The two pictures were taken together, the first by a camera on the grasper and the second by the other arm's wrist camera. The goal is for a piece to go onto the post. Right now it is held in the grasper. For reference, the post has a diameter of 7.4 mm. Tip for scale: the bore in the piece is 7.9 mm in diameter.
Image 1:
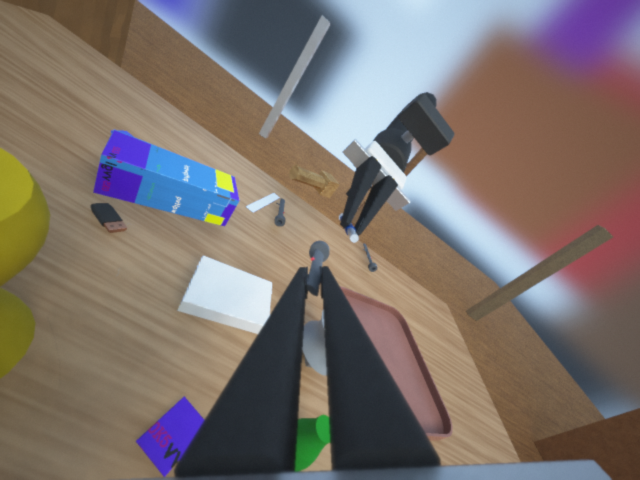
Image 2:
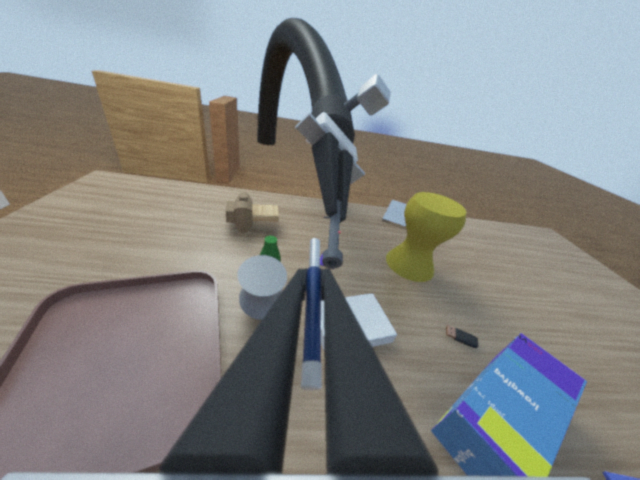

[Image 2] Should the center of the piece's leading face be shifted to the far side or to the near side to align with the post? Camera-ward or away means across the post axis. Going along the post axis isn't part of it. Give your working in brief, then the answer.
Image 2: leading end at (332, 263), post at (314, 241)
Image 1: leading end at (319, 250), post at (354, 238)
Let g be the gap along the axis, d the offset away from image 2's camera, and s the offset to the right in image 2
s ≈ 13.4 mm
In image 2 it looks -17.3 mm out along the axis: 0.77 g - 0.64 d + 0.03 s = -17.3
In image 1 it looks -31.3 mm across the axis (right is positive): -0.97 d - 0.25 s = -31.3
Solving: g = 1.0 mm, d = 28.8 mm
Final answer: Near side
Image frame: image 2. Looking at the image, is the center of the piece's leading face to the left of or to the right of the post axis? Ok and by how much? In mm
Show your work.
Leading end at (332, 263), post at (314, 241)
Gap along the axis ≈ 0.9 mm
Pushed straight on, it lands at (332, 263)
Its miss has a component of 17.2 px right
Scale that way ≈ 1.28 px/mm
Offset = 17.2 / 1.28 = 13.4 mm
Final answer: 13.4 mm right
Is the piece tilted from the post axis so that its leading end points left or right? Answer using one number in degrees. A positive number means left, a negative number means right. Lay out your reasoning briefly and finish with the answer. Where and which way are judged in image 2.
Leading end at (332, 263)
50 mm back along its center line: (334, 220)
If it were straight, that would be at (330, 219)
The difference has a component of 4.0 px right
At about 1.04 px/mm, that's 4.0 / 1.04 = 3.8 mm
Its rear end leans asin(3.8 / 50) = 4° that way, so its leading end points left
Final answer: 4
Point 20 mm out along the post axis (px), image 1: (358, 245)
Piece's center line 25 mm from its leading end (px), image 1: (318, 259)
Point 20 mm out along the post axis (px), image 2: (315, 222)
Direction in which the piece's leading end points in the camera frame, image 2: [-0.08, 0.75, -0.66]
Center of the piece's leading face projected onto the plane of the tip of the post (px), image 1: (319, 249)
